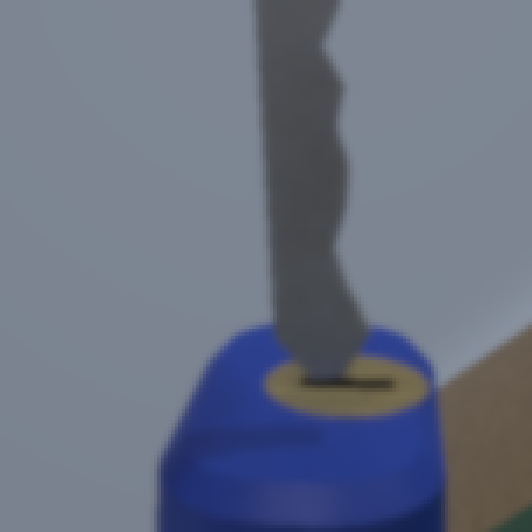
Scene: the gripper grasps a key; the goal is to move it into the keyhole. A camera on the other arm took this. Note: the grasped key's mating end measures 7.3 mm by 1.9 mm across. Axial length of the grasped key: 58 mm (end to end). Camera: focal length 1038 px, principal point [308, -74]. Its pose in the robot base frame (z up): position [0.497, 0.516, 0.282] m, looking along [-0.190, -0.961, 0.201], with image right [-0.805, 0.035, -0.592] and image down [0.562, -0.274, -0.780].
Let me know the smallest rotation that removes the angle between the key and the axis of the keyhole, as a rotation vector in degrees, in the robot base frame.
[-3, -4, -1]
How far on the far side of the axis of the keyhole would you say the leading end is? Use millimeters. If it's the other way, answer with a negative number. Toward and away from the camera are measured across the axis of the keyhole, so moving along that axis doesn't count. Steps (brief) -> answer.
Leading end at [327, 374], keyhole at [346, 384]
Gap along the axis ≈ 3.6 mm
Pushed straight in, it lands at [327, 425]
Its miss has a component of 41.6 px closer to the camera
Scale that way ≈ 5.12 px/mm
Offset = 41.6 / 5.12 = 8.1 mm
Answer: -8.1
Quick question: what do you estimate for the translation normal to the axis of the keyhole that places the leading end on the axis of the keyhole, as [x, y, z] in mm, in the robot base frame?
[-2.6, -7.8, 0.2]
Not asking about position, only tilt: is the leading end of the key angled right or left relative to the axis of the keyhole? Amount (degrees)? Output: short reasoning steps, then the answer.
Leading end at [327, 374]
20 mm back along its center line: [309, 99]
If it were straight, that would be at [328, 100]
The difference has a component of 19.1 px left
At about 13.32 px/mm, that's 19.1 / 13.32 = 1.4 mm
Its rear end leans asin(1.4 / 20) = 4° that way, so its leading end points right
Answer: 4° right
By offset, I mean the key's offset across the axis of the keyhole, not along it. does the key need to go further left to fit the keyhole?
no
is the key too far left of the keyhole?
yes
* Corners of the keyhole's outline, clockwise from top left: [301, 377], [393, 380], [393, 391], [298, 387]
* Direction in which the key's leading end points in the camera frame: [0.07, 0.99, -0.11]
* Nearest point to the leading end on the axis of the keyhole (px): [346, 338]
